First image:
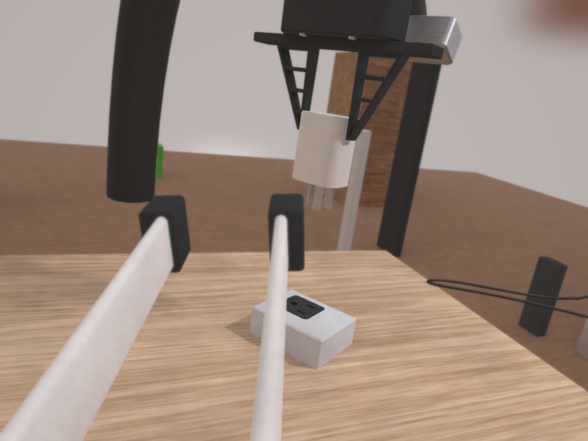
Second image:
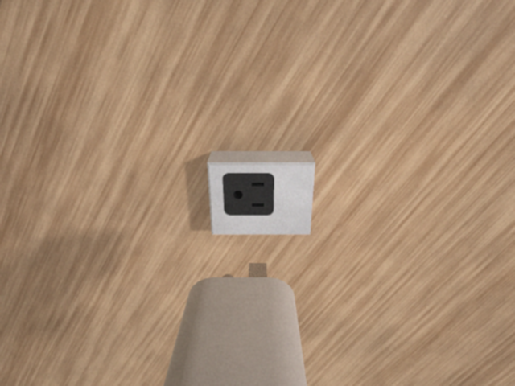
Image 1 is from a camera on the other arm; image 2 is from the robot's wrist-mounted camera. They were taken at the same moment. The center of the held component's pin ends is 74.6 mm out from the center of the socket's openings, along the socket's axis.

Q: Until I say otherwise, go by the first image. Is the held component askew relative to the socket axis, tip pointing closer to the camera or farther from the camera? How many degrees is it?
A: 1° closer
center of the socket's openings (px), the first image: (300, 306)
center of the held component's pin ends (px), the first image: (315, 207)
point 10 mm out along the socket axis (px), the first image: (302, 294)
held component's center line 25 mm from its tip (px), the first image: (321, 170)
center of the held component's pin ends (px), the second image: (243, 278)
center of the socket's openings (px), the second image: (248, 194)
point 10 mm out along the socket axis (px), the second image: (248, 202)
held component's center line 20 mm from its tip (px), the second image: (241, 317)
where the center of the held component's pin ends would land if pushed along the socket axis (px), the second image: (248, 194)
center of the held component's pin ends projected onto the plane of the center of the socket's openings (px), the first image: (300, 306)
